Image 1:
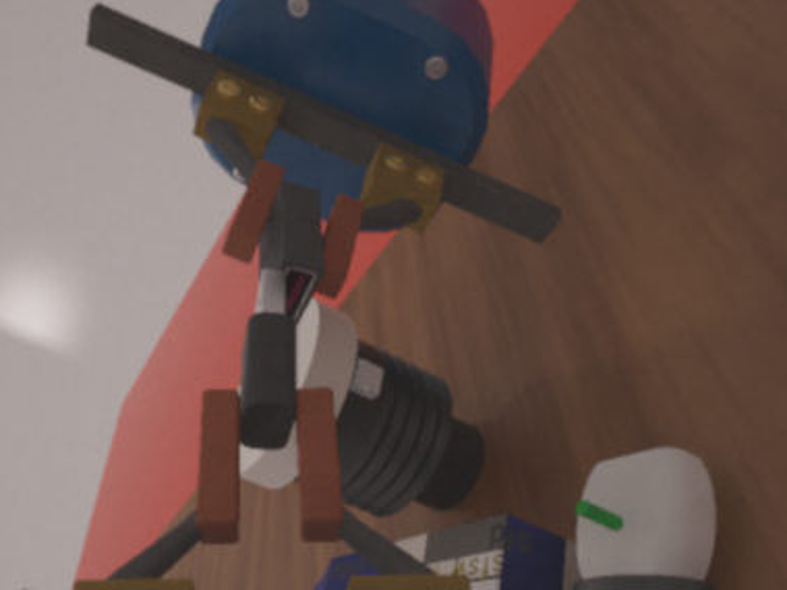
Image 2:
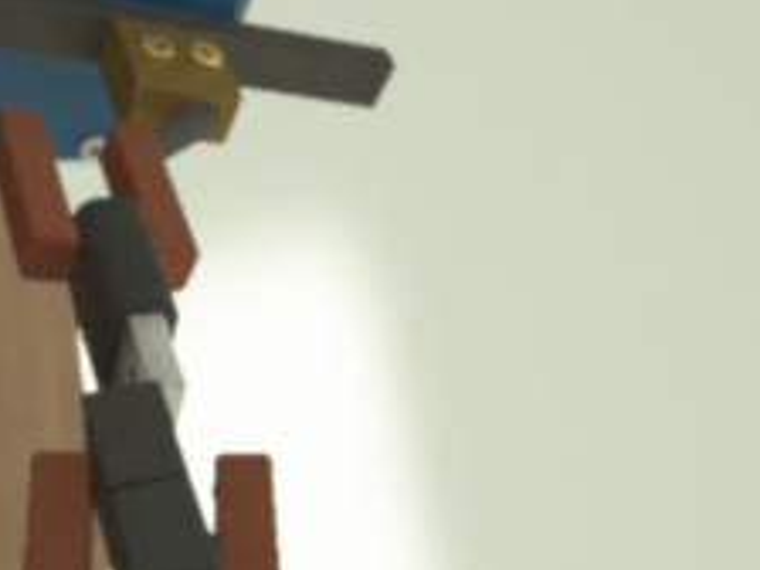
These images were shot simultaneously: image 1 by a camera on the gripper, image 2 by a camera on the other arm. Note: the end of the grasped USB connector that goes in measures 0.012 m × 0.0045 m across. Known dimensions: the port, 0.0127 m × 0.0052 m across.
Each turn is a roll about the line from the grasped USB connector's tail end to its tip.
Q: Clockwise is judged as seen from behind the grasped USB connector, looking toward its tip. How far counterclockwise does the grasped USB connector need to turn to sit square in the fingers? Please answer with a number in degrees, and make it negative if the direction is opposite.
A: +8.5
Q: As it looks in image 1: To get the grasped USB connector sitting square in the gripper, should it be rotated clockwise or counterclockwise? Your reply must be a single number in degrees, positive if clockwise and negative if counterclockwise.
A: -8.5
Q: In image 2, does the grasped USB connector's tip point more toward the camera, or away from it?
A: Toward
